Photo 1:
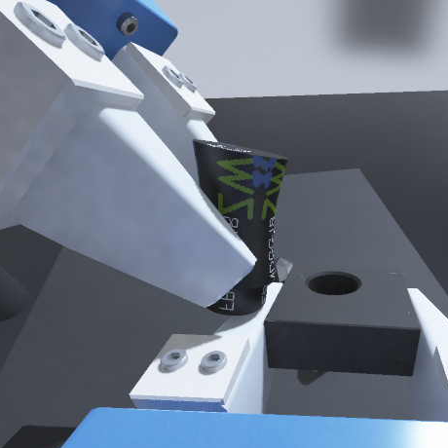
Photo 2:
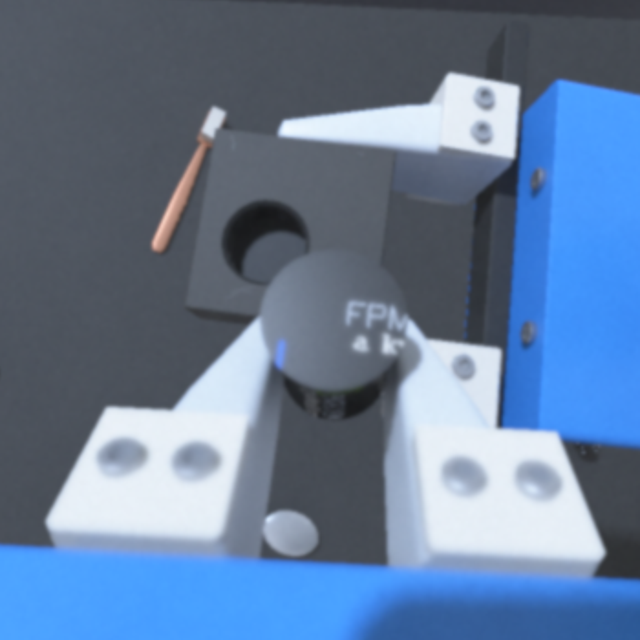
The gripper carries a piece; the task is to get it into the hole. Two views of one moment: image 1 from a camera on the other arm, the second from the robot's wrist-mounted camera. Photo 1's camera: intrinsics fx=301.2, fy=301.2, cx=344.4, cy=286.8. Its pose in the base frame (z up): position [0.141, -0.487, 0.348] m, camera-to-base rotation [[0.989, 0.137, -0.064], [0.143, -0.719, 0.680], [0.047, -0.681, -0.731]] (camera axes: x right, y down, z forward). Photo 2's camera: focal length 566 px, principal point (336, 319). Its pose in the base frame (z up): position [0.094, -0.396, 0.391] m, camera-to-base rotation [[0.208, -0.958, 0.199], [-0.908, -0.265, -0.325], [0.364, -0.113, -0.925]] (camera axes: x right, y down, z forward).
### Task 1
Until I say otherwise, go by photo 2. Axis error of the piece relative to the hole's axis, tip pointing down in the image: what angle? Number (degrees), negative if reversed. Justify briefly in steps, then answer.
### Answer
Tip at (335, 375)
30 mm back along its center line: (334, 335)
If it were straight, that would be at (336, 365)
The difference has a component of 30.8 px up in the image
At about 6.51 px/mm, that's 30.8 / 6.51 = 4.7 mm
Its tail end leans asin(4.7 / 30) = 9° that way, so its tip points down in the image
Answer: 9
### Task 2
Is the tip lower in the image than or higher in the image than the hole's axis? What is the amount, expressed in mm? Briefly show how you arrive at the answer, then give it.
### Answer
Tip at (335, 375), hole at (265, 242)
Gap along the axis ≈ 1.4 mm
Pushed straight in, it lands at (335, 376)
Its miss has a component of 133.8 px down in the image
Scale that way ≈ 4.68 px/mm
Offset = 133.8 / 4.68 = 28.6 mm
Answer: 28.6 mm lower
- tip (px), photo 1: (234, 300)
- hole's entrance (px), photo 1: (333, 282)
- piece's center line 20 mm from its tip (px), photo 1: (238, 231)
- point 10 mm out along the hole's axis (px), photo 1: (334, 253)
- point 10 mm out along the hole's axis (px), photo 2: (259, 227)
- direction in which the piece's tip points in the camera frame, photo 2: [0.00, 0.30, 0.95]
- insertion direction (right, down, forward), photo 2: [-0.01, 0.15, 0.99]
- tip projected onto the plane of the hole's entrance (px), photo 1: (235, 304)
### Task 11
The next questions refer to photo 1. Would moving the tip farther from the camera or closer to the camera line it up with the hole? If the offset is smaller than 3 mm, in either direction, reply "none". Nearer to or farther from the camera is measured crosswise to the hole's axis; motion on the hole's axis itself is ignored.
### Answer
farther
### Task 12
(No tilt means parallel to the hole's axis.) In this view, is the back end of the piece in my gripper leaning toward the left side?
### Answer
No
